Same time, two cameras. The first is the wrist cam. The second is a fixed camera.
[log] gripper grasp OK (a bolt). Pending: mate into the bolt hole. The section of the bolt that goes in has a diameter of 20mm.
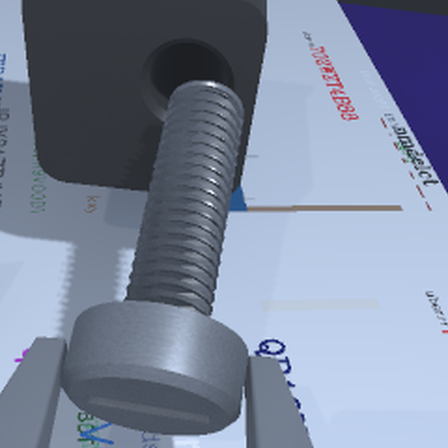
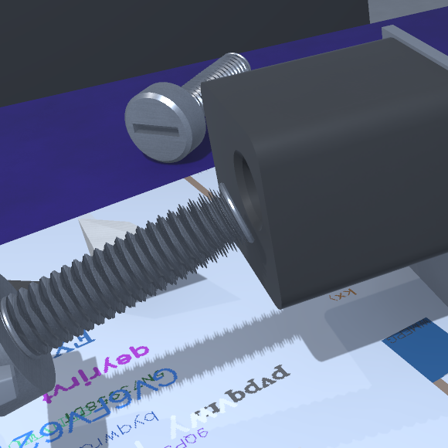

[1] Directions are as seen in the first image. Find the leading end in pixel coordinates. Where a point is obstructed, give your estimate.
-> [206, 107]
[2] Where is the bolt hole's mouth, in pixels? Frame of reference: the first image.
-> [187, 85]
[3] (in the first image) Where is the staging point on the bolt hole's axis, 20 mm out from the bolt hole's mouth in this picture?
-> [181, 129]
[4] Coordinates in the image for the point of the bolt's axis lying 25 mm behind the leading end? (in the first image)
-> [191, 186]
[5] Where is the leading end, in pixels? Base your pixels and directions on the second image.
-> [239, 211]
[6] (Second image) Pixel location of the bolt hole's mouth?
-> [247, 190]
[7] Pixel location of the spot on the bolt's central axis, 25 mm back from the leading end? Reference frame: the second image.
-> [159, 254]
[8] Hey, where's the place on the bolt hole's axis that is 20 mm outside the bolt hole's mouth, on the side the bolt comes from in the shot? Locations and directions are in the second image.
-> [179, 209]
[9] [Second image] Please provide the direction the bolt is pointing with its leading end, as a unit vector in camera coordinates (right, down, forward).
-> [0.87, -0.47, 0.13]
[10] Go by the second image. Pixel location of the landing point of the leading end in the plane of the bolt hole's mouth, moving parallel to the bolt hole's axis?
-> [254, 206]
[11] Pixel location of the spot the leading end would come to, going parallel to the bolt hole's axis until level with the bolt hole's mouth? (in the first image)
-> [207, 98]
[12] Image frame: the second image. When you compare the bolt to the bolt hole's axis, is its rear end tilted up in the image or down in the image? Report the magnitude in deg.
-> Down, 12 degrees
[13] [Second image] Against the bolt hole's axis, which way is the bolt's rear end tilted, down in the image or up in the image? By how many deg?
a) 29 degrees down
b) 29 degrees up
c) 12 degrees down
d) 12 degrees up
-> c
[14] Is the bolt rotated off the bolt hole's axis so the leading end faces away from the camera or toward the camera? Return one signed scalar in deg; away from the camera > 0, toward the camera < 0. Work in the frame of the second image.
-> -12
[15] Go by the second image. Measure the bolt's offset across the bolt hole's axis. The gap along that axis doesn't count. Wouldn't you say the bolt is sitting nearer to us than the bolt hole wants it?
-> Yes
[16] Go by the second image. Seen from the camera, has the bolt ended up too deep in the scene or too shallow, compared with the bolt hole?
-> Too shallow
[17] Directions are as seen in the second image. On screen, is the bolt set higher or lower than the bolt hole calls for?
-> lower
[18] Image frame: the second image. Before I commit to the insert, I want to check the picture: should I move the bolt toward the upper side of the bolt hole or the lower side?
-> Move it toward the upper side in the picture.
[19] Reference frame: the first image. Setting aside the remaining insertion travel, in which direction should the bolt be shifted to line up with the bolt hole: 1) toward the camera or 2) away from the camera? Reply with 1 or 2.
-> 1
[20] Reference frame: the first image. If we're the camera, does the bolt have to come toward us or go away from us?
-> toward us
